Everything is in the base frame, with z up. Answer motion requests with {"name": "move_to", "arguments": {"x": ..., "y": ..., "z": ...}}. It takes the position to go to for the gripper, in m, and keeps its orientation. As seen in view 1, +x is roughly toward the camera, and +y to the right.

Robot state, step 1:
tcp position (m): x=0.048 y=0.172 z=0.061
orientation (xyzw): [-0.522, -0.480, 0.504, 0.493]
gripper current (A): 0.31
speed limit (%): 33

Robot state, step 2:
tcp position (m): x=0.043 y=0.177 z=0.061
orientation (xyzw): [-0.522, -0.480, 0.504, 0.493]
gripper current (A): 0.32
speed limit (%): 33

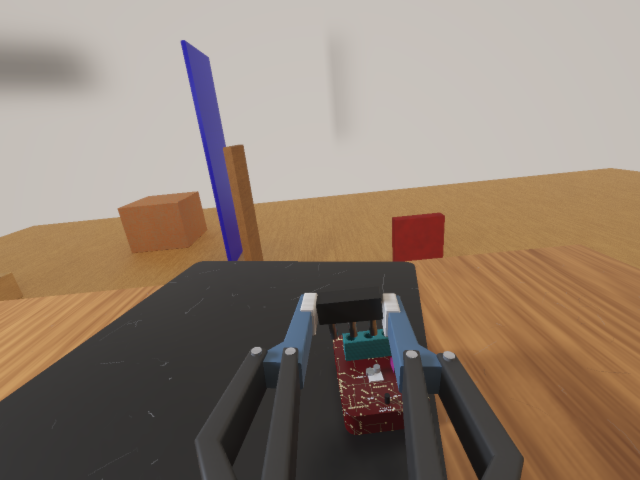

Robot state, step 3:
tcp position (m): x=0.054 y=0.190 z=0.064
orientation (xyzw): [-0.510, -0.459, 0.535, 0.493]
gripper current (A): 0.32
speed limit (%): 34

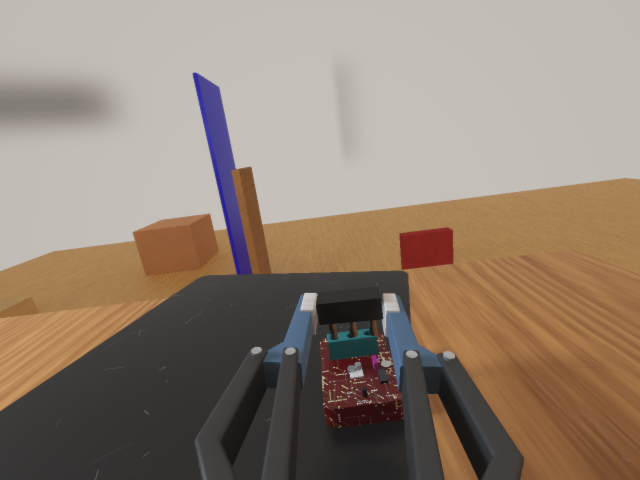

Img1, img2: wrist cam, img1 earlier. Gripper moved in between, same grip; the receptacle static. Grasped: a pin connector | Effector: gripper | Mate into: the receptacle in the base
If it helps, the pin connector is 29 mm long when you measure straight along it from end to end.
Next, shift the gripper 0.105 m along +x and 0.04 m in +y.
{"name": "move_to", "arguments": {"x": 0.159, "y": 0.230, "z": 0.064}}
